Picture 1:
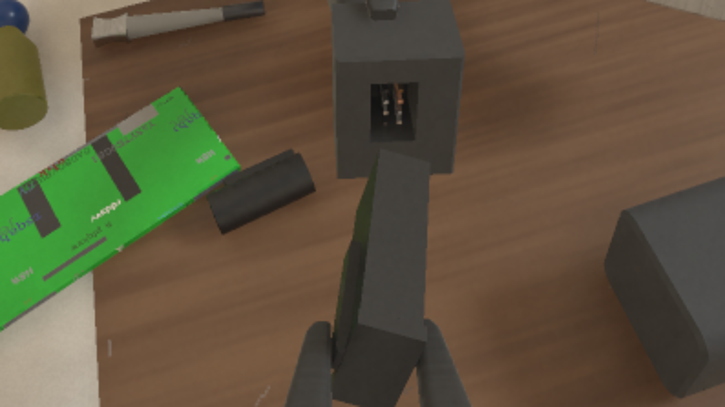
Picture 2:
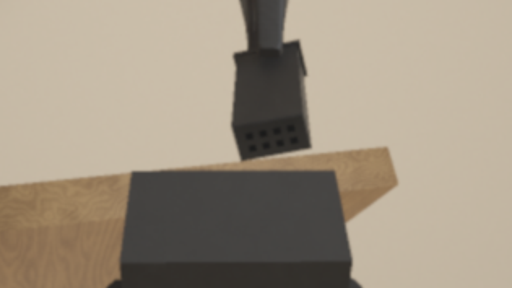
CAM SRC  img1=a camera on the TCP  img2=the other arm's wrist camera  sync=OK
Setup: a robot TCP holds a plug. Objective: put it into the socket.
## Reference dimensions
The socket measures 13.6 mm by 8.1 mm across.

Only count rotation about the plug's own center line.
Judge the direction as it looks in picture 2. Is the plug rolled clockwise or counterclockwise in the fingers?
Counterclockwise

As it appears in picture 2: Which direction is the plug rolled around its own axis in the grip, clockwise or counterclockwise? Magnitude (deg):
Counterclockwise, 16°
